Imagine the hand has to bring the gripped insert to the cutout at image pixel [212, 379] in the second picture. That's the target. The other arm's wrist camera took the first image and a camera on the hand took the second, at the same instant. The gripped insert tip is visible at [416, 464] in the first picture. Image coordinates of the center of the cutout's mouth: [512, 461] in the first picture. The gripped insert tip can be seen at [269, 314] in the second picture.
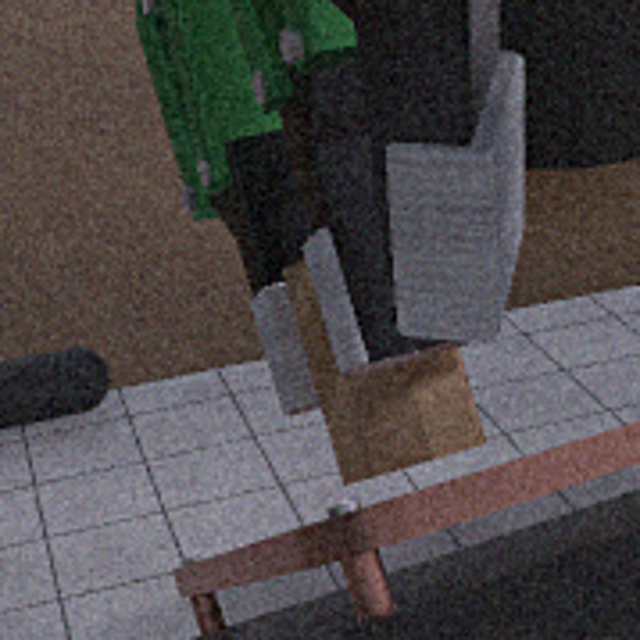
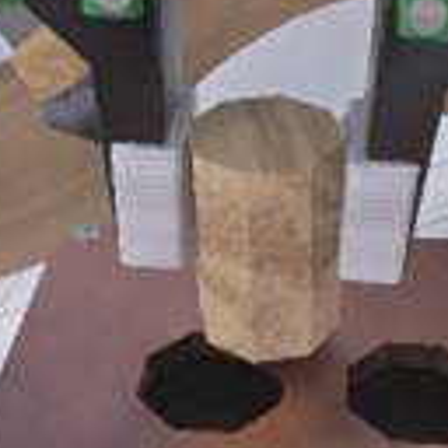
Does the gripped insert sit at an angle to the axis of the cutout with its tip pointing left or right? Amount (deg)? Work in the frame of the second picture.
Right, 2°
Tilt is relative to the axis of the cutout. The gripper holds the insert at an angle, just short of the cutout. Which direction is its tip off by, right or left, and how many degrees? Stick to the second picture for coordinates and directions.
Right, 2 degrees
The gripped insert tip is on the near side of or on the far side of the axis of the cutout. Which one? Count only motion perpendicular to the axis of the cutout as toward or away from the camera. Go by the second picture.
Far side
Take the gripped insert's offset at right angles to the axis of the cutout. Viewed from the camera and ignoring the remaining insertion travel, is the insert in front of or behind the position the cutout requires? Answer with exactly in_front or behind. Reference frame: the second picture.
behind
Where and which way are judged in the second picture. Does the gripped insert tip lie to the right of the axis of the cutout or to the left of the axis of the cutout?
Right
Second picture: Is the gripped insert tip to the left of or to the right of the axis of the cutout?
Right
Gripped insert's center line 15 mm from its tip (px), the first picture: [387, 367]
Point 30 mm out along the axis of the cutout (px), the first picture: [453, 268]
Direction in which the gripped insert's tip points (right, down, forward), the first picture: [0.28, 0.96, 0.02]
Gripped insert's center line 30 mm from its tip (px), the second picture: [265, 151]
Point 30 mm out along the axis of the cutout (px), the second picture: [207, 218]
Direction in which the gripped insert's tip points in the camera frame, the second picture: [-0.01, 0.78, 0.63]
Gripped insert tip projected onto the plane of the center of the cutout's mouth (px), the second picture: [268, 332]
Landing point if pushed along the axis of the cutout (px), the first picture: [424, 489]
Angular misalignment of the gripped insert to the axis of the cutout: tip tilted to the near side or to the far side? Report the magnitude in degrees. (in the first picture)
Far side, 2°
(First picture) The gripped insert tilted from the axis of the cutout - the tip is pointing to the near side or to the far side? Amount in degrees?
Far side, 2°
